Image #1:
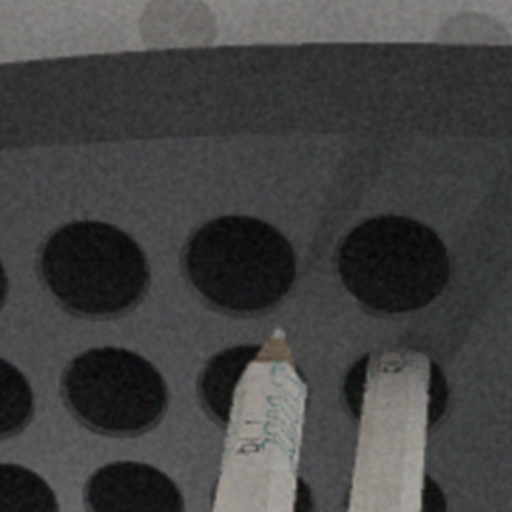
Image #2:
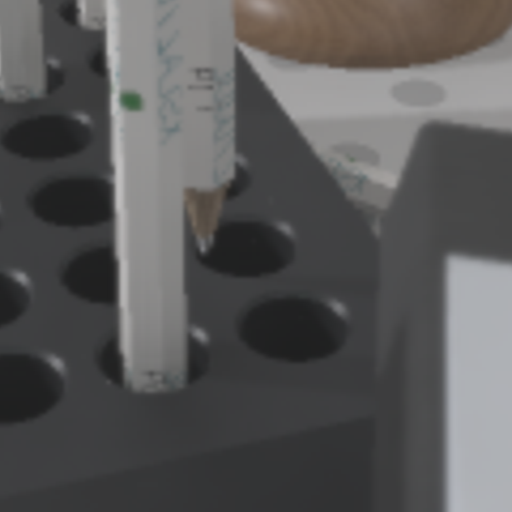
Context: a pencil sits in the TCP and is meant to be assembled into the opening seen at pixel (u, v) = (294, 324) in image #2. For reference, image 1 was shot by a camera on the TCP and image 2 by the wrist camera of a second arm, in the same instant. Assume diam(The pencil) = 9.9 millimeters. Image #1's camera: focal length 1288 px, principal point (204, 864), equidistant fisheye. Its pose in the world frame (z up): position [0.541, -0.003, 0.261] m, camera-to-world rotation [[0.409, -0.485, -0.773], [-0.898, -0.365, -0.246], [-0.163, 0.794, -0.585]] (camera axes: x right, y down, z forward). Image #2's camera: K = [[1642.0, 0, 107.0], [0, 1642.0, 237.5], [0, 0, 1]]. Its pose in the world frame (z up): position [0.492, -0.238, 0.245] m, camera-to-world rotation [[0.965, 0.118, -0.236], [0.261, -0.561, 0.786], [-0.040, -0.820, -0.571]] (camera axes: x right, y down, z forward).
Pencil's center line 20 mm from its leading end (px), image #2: (202, 149)
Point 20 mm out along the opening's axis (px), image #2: (297, 218)
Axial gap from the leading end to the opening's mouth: 4 mm
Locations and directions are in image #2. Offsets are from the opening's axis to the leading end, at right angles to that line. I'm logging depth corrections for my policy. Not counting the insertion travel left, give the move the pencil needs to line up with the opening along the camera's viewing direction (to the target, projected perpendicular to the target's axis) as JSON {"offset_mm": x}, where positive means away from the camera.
{"offset_mm": -13}
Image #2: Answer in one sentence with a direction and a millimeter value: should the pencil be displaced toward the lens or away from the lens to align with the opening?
It should be displaced 13 mm toward the lens.
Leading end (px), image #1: (279, 331)
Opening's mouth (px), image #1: (393, 267)
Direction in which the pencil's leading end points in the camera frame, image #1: [0.12, -0.81, 0.57]
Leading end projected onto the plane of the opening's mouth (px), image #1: (282, 317)
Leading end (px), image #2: (205, 251)
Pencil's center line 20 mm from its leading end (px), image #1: (268, 404)
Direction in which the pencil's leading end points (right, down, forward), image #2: [0.05, 0.79, 0.61]
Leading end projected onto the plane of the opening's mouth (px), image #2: (205, 274)
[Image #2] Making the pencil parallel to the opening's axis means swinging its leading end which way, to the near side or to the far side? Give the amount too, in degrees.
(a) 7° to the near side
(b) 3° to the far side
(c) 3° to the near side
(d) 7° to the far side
c
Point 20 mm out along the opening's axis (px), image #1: (386, 332)
